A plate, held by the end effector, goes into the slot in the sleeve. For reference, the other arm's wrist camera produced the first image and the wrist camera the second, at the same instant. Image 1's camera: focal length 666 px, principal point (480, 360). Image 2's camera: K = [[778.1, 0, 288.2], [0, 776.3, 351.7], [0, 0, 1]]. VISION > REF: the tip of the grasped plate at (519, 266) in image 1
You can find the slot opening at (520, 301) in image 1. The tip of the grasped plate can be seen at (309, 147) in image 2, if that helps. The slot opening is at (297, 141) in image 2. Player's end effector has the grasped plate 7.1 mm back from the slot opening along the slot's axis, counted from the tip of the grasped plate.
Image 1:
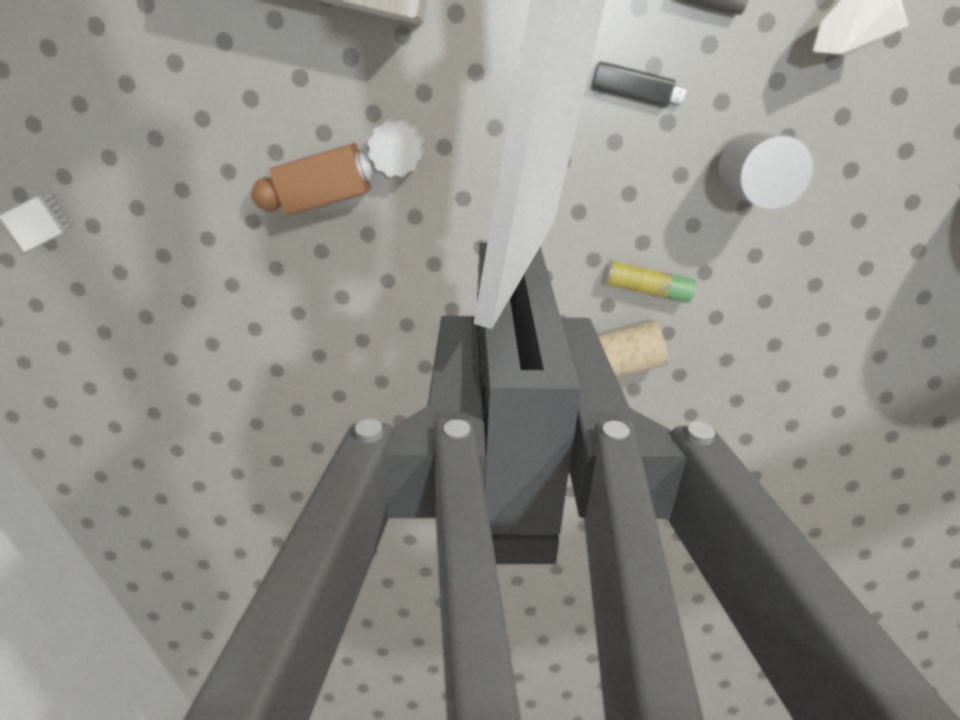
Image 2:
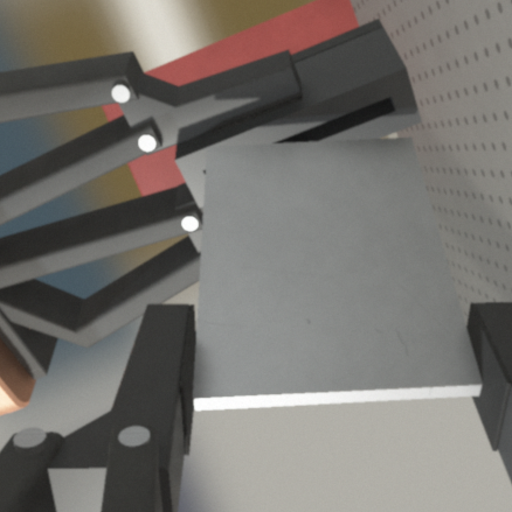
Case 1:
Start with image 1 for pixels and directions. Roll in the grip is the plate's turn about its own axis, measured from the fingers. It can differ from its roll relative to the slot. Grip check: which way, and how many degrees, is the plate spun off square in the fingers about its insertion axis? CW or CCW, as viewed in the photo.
CCW 3°
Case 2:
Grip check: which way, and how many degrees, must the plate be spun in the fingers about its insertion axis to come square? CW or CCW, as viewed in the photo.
CW 3°
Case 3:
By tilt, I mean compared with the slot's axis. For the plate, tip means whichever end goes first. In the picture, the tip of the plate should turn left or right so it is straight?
right
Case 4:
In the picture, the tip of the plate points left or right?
left
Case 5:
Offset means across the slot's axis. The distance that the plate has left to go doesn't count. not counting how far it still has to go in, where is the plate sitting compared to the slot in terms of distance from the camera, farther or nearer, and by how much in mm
farther, 2.8 mm
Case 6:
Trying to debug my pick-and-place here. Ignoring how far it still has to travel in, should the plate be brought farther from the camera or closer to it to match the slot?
Closer
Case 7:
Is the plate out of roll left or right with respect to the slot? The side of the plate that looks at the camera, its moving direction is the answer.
left
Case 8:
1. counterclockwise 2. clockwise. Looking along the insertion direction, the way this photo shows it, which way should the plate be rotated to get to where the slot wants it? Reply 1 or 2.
1
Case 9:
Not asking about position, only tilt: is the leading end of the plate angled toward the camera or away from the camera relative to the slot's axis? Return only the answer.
away
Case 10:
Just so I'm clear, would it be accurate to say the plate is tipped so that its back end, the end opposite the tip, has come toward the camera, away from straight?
Yes
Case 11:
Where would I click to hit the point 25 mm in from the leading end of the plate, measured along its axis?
(543, 152)
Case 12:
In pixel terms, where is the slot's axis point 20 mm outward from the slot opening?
(526, 213)
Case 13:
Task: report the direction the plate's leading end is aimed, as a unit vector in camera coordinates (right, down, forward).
[-0.15, 0.80, 0.58]
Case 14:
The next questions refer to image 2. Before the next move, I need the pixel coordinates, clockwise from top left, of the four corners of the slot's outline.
(202, 170), (391, 96), (396, 111), (209, 183)
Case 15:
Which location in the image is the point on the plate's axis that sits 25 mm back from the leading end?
(315, 202)
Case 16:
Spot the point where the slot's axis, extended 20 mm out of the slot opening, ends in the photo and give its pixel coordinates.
(304, 173)
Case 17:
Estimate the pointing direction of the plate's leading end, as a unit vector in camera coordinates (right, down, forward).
[-0.04, -0.72, 0.69]
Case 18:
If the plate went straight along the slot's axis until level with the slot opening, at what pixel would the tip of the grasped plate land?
(307, 136)
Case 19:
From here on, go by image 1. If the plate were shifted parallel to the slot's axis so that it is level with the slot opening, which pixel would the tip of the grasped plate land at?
(517, 295)
